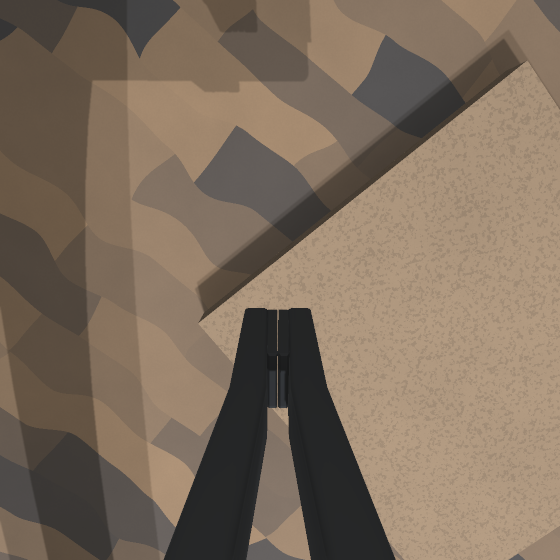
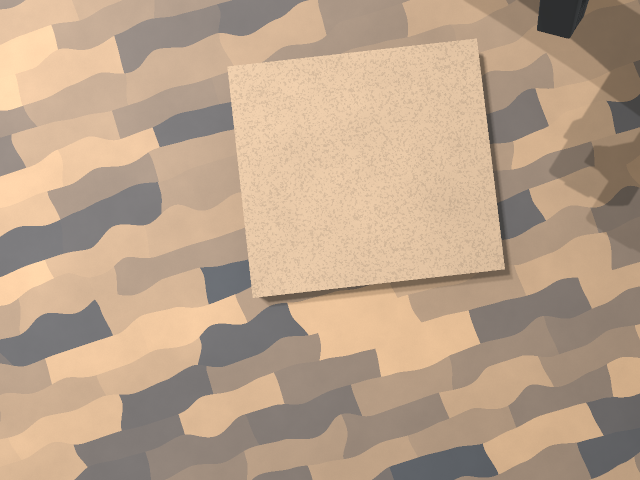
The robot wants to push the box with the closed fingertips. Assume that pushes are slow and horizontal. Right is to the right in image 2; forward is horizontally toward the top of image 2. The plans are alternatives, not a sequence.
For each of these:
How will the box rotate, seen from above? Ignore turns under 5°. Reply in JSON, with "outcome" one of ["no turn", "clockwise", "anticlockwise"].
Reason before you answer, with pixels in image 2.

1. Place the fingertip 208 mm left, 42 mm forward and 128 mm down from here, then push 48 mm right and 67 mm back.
Center of mass: [364, 169]
Path: [238, 54] to [293, 129]
Looking along the push, its line passes 29 mm right of the center of mass.
Pushing on the right turns it counterclockwise.
Answer: {"outcome": "anticlockwise"}

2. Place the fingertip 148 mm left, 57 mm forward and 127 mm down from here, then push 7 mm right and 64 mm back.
Center of mass: [364, 169]
Path: [306, 37] to [315, 110]
Looking along the push, its line passes 36 mm right of the center of mass.
Pushing on the right turns it counterclockwise.
Answer: {"outcome": "anticlockwise"}
